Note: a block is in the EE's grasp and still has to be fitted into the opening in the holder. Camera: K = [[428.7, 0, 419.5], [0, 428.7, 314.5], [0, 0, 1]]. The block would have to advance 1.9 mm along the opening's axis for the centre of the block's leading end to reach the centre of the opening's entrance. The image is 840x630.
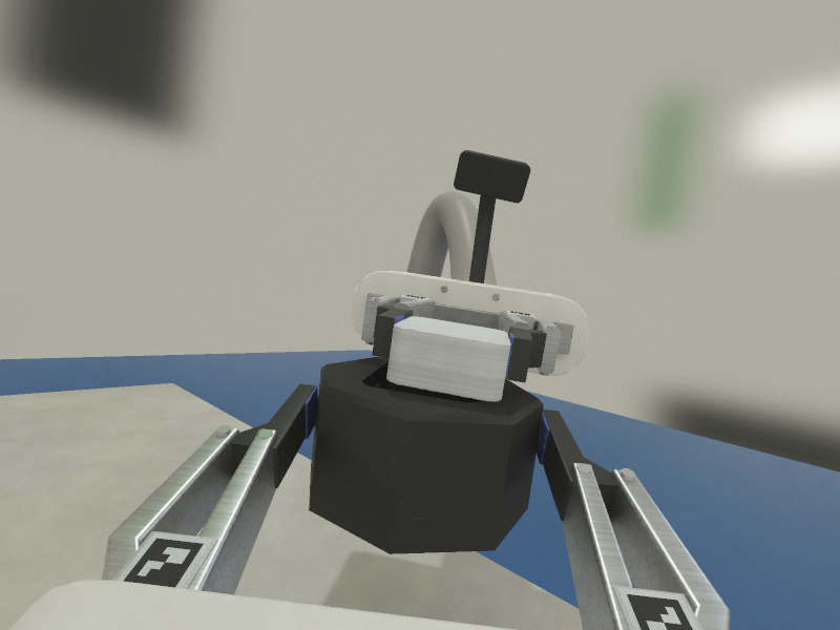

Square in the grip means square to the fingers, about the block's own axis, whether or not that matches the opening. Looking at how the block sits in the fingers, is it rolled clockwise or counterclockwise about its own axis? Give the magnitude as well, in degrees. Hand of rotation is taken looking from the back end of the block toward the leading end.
0.0°
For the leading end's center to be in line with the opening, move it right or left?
left
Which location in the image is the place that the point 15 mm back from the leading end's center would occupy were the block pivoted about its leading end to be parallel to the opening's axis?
(451, 345)
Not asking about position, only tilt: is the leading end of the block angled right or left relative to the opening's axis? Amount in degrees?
1.2° left
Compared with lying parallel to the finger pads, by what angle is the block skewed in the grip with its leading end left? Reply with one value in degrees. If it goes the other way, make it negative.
0.0
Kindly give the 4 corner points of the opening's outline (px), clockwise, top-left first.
(357, 384), (386, 362), (483, 377), (480, 405)
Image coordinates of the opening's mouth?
(426, 380)
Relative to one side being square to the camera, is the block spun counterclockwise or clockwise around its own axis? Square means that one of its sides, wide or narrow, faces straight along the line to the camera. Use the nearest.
clockwise
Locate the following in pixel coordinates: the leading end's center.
(447, 379)
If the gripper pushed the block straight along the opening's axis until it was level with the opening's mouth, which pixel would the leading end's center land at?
(446, 383)
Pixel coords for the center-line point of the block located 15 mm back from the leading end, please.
(452, 346)
